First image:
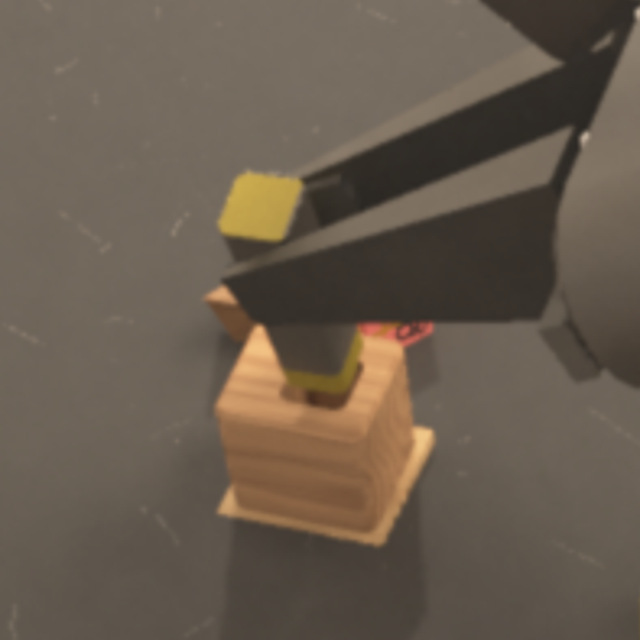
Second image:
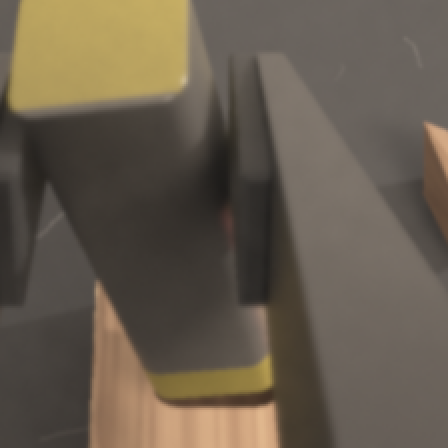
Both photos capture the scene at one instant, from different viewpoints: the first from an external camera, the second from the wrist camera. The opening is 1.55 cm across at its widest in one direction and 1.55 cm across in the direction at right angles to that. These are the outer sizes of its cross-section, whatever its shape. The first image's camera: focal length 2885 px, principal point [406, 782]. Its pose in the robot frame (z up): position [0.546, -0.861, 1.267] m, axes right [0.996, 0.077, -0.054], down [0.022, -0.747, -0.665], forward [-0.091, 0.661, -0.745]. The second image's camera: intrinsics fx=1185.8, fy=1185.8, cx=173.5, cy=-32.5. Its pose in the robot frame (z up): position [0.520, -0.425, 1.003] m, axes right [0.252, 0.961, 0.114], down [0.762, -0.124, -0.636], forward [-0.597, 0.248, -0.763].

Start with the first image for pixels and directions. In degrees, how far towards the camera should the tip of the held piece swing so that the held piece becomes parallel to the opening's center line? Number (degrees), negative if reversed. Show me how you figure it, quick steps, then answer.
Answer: If it were straight, the held piece would be seen about 44° from end-on
It's seen about 36° from end-on
Its back end leans 44 - 36 = 8° closer to the camera, so its tip points farther from the camera
So: +8
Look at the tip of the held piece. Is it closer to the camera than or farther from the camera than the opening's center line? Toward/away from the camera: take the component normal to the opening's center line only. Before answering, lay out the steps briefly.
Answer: The first image: tip at [324, 361], opening at [322, 380]
The second image: tip at [212, 333], opening at [215, 343]
Let g be the gap along the axis, d the offset away from the first image's camera, and s the offset to the right in the first image
s ≈ 1.3 mm
In the first image it looks 3.9 mm out along the axis: 0.69 g + 0.72 d = 3.9
In the second image it looks -0.4 mm across the axis (right is positive): 0.85 d + 0.52 s = -0.4
Solving: g = 7.0 mm, d = -1.3 mm
So: closer
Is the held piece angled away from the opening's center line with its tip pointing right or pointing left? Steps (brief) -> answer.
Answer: Tip at [324, 361]
50 mm back along its center line: [267, 221]
If it were straight, that would be at [296, 185]
The difference has a component of 33.9 px left
At about 5.08 px/mm, that's 33.9 / 5.08 = 6.7 mm
Its back end leans asin(6.7 / 50) = 8° that way, so its tip points right
So: right
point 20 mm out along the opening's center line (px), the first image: [311, 314]
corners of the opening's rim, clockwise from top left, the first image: [300, 348], [367, 360], [344, 412], [275, 399]
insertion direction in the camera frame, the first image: [0.09, 0.58, 0.81]
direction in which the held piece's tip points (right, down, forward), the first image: [0.20, 0.42, 0.88]
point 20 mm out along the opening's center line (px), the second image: [220, 269]
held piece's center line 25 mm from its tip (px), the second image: [170, 222]
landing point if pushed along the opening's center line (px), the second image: [211, 356]
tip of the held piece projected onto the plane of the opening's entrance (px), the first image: [328, 383]
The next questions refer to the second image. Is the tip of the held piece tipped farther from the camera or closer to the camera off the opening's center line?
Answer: closer
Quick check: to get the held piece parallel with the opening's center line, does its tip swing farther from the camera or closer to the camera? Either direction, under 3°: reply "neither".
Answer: neither
